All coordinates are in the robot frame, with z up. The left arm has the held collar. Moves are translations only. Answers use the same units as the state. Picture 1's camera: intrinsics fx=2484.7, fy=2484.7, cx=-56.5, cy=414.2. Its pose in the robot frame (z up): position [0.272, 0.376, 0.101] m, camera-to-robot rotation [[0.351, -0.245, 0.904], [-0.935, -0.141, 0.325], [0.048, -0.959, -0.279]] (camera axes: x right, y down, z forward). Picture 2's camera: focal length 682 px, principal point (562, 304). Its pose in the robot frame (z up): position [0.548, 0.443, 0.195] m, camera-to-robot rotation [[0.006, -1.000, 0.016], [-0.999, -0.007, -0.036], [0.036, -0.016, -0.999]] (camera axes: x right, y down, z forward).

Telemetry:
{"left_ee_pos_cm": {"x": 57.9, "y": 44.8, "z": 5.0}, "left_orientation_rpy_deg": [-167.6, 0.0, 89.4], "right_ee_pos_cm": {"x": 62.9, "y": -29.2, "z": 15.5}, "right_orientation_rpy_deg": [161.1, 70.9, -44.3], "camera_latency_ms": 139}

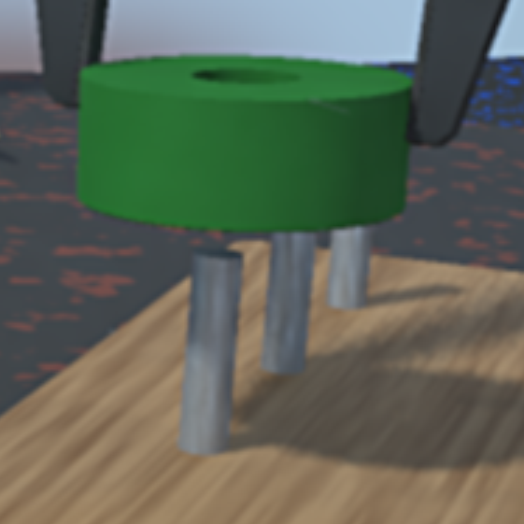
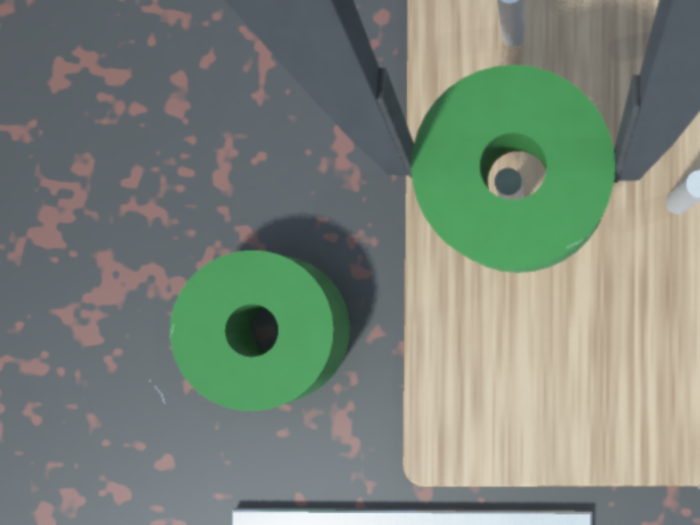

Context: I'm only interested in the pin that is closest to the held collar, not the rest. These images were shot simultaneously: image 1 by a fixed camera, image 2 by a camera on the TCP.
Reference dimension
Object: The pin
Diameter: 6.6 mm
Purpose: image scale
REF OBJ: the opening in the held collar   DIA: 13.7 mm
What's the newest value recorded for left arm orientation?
[-167.6, 0.0, 89.4]

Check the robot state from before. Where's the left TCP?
{"x": 57.9, "y": 44.8, "z": 5.0}
